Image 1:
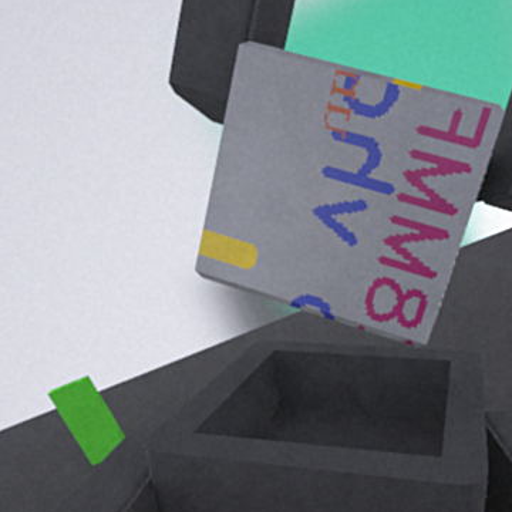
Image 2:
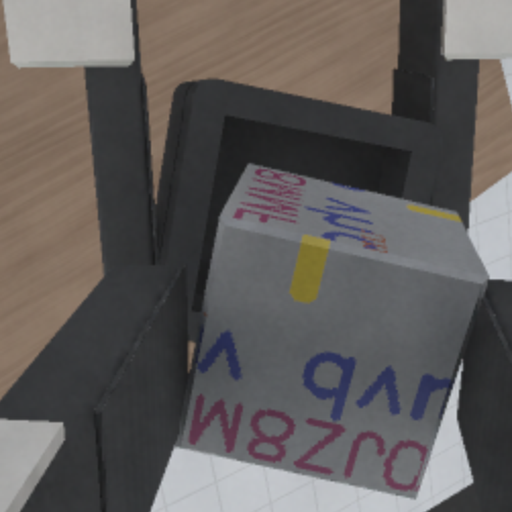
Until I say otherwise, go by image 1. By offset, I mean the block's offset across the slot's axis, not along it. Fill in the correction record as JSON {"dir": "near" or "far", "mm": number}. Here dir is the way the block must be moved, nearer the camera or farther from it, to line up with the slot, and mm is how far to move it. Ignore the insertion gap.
{"dir": "near", "mm": 6.5}

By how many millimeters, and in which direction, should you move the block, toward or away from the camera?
6.5 mm toward the camera

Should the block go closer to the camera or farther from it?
Closer

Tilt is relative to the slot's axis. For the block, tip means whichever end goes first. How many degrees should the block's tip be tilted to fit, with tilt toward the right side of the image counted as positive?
17.2°

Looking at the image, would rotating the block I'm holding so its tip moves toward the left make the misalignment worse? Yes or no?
Yes

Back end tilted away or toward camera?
away

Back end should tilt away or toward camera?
toward

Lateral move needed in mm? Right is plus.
0.7 mm

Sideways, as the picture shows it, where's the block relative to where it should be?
Too far left

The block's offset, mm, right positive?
-0.7 mm
